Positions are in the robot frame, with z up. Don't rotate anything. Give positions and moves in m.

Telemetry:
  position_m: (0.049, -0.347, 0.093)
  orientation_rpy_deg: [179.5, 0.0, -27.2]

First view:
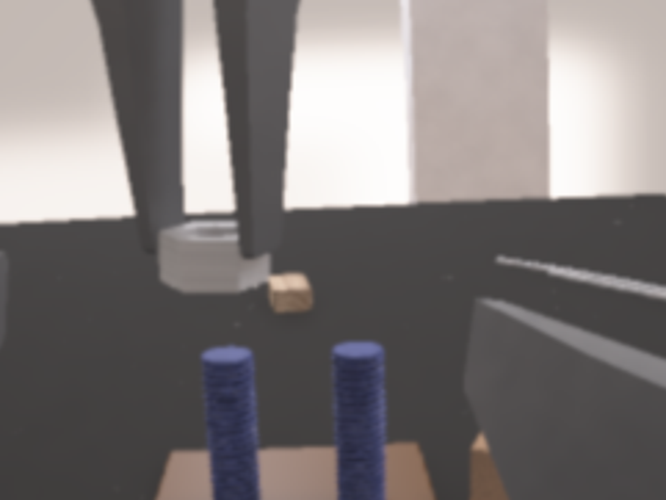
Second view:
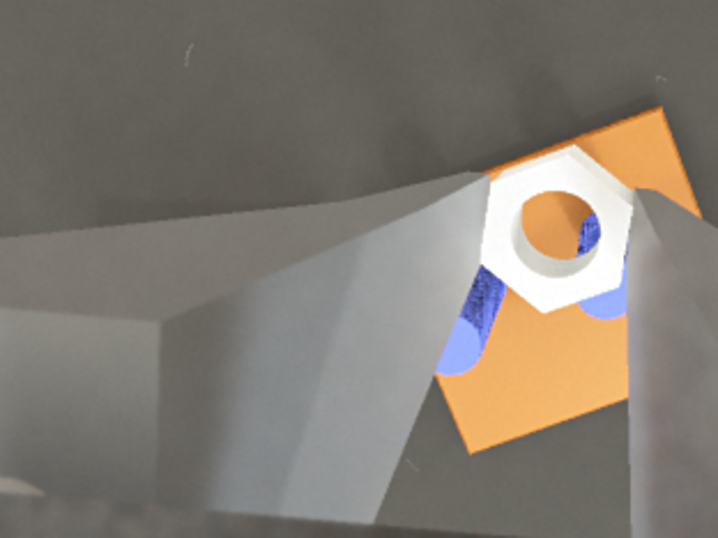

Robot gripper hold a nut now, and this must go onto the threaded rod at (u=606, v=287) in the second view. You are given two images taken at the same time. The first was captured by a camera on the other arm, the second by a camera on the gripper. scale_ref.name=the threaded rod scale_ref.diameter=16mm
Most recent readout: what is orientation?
[179.5, 0.0, -27.2]
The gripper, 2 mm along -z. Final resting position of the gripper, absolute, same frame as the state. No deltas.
(0.049, -0.347, 0.091)
